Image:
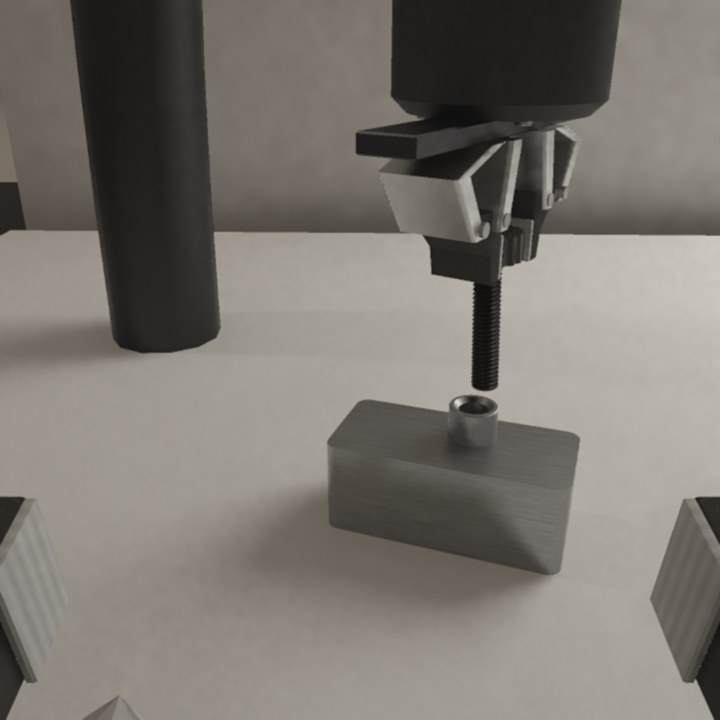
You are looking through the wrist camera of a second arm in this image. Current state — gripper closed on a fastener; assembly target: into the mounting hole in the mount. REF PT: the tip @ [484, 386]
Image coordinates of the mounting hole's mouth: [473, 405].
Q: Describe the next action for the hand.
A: Tilt the fastener's top 3° right, pivoting on its tip. Move the fastener 3.4 mm left and 1.8 mm to the far side. Then guide it straight in.
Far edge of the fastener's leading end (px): [484, 380]
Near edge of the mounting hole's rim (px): [473, 412]
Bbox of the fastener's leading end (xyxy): [471, 380, 498, 391]
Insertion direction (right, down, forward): [0.00, 0.92, 0.40]
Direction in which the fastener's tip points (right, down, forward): [0.04, 0.92, 0.39]
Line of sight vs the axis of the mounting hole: 63°
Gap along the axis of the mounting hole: 9.0 mm
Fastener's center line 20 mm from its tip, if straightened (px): [488, 334]
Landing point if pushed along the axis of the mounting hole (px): [482, 408]
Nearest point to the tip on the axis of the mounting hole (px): [475, 383]
